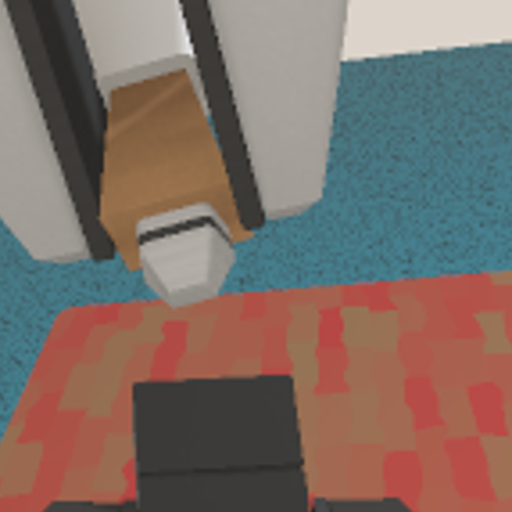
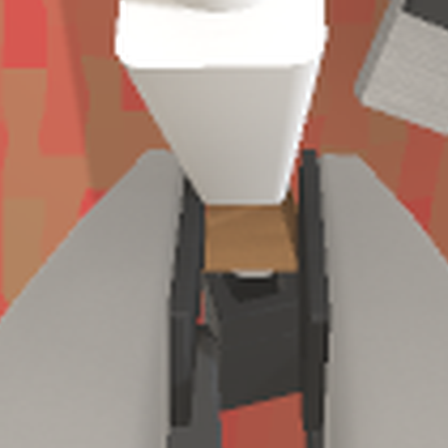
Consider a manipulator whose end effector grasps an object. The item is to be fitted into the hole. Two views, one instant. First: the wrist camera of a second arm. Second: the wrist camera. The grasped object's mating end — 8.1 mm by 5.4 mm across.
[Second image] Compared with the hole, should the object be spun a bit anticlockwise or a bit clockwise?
anticlockwise

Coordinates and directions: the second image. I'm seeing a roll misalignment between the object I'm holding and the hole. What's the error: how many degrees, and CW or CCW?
17° CW

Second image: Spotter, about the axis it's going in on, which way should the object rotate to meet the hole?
Counterclockwise

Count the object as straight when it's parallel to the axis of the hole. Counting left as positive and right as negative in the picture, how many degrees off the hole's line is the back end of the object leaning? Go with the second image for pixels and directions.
4°

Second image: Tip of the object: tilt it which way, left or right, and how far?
4° to the left

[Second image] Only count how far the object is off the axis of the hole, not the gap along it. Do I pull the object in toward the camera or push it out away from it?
Push it out away from the camera, 3.3 mm.
